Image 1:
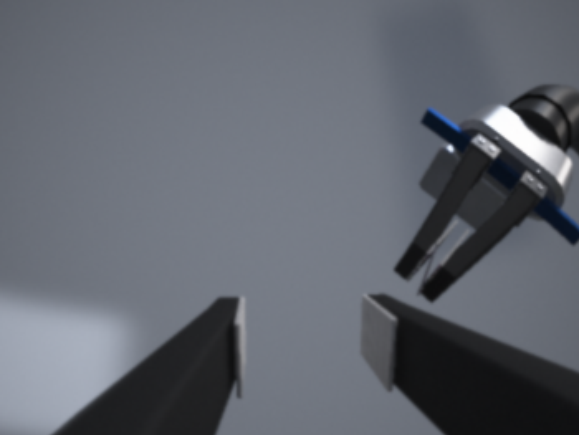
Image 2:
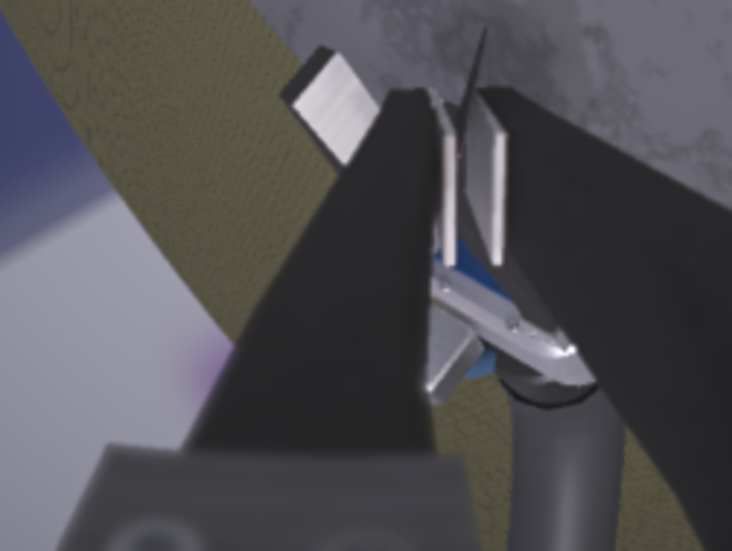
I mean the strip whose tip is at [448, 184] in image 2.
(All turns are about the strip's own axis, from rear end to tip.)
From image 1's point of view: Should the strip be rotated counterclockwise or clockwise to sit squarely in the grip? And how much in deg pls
19° clockwise

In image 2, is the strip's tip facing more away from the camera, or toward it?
away

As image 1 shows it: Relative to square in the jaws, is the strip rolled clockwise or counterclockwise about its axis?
counterclockwise

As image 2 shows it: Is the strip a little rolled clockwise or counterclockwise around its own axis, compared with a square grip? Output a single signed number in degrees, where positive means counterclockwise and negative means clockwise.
-19

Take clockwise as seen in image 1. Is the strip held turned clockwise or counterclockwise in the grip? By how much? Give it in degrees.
19° counterclockwise
